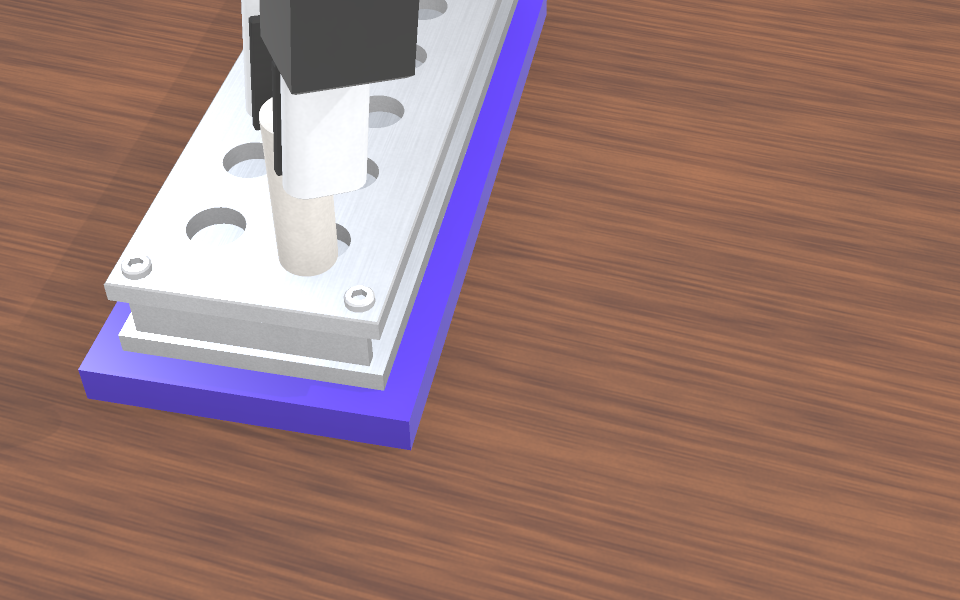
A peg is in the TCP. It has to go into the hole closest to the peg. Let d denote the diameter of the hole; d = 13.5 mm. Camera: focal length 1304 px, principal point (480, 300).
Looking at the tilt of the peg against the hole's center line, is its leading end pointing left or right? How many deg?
left, 1 degree
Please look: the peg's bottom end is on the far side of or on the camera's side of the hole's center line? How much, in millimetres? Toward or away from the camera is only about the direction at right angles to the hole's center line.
camera's side, 7 mm
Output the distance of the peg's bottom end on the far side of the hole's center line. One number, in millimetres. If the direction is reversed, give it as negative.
-7
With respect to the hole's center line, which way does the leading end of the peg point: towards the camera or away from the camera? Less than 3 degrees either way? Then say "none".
away
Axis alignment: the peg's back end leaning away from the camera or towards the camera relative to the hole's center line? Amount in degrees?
towards, 6 degrees
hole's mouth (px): (320, 241)
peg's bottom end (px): (308, 254)
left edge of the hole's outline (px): (290, 244)
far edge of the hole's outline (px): (317, 221)
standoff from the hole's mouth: 3 mm
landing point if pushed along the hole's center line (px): (309, 264)
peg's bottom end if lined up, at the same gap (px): (319, 231)
